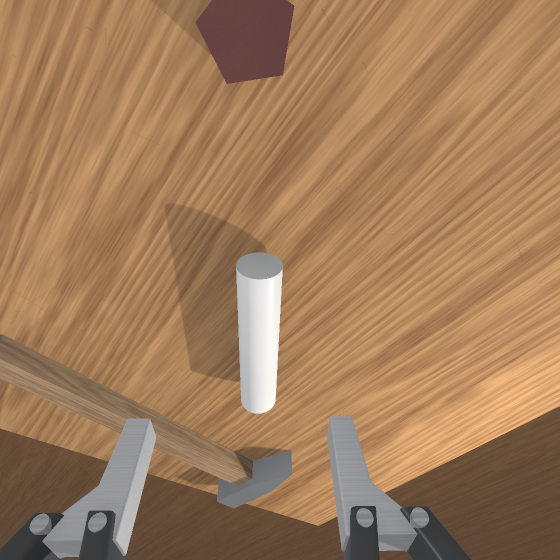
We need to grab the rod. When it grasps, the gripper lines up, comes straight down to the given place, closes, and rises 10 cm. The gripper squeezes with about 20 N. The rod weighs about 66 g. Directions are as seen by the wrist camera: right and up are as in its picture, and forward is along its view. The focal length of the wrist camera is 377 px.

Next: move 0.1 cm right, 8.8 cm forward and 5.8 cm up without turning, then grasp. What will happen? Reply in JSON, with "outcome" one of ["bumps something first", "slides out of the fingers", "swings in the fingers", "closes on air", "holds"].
{"outcome": "holds"}

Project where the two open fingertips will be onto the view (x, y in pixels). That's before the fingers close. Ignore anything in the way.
(205, 269) and (310, 269)

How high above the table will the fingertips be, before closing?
1.4 cm

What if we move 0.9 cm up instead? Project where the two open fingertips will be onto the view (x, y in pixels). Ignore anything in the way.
(153, 402) and (328, 401)

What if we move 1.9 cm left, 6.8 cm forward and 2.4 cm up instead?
(160, 332) and (275, 332)

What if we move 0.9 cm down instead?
(153, 453) and (328, 451)

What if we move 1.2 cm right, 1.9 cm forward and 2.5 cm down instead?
(200, 472) and (353, 470)

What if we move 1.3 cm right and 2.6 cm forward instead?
(205, 403) and (351, 402)

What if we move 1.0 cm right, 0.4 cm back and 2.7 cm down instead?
(179, 513) and (359, 510)

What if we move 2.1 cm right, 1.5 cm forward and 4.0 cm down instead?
(220, 515) and (376, 512)
